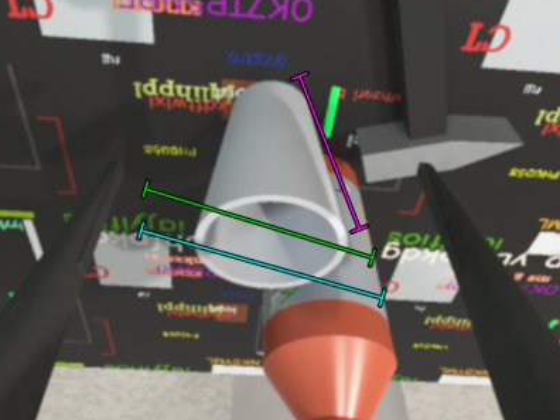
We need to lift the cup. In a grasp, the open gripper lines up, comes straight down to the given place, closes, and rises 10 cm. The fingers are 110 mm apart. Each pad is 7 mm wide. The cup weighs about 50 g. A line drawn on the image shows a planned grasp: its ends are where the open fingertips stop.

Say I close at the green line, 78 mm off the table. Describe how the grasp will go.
It's held firmly, and lifts cleanly.
